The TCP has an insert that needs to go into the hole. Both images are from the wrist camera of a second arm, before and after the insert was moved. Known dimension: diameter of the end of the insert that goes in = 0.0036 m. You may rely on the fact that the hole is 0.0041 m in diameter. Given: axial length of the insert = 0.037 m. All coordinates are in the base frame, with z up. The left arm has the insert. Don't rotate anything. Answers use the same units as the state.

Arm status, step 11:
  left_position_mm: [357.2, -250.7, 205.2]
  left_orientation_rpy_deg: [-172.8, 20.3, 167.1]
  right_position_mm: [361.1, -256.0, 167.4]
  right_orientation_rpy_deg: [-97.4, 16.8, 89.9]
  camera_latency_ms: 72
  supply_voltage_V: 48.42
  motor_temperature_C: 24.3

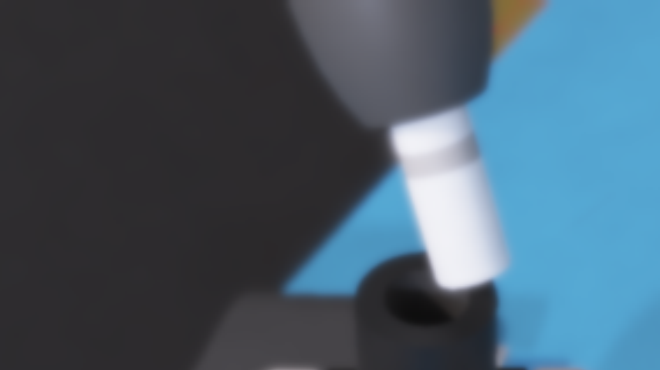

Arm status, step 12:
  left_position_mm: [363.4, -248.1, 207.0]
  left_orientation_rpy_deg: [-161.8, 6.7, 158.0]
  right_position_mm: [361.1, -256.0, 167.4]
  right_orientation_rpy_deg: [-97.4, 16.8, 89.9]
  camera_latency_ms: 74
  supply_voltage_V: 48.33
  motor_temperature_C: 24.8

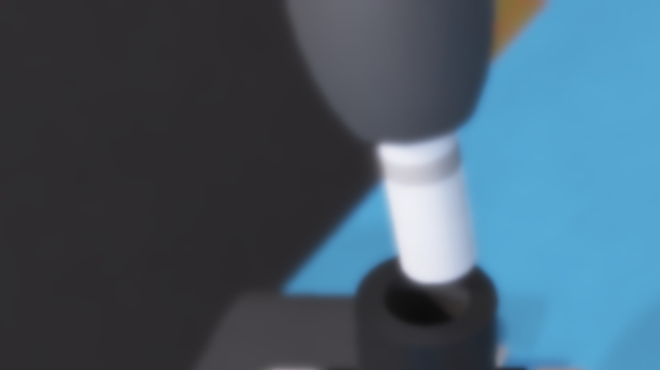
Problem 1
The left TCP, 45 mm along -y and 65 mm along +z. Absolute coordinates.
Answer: [363.4, -293.1, 272.0]
